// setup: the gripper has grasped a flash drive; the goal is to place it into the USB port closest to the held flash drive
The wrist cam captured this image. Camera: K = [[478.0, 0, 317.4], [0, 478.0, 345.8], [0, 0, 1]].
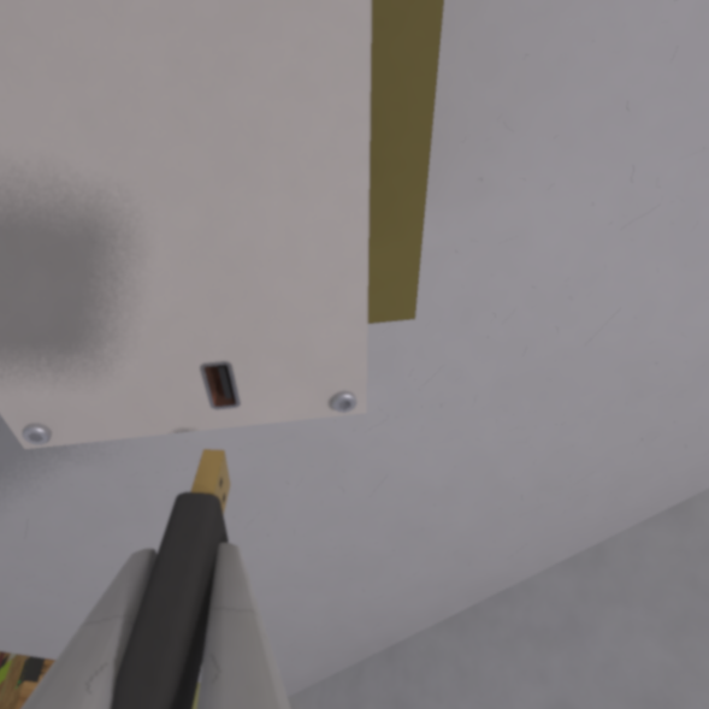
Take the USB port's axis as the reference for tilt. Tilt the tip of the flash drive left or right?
Left
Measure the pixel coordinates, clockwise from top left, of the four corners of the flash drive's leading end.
(203, 448), (224, 449), (231, 484), (210, 483)
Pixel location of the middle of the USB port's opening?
(220, 386)
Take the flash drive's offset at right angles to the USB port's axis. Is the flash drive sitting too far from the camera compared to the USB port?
Yes
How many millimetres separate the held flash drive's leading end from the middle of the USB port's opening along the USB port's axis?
14.6 mm
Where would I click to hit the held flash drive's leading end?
(217, 467)
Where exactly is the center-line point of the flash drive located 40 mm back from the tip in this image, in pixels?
(158, 688)
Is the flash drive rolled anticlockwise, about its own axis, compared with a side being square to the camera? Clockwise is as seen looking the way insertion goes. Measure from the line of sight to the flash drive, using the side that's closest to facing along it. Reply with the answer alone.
Yes
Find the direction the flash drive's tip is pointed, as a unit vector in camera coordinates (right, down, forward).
[0.05, -0.62, 0.78]
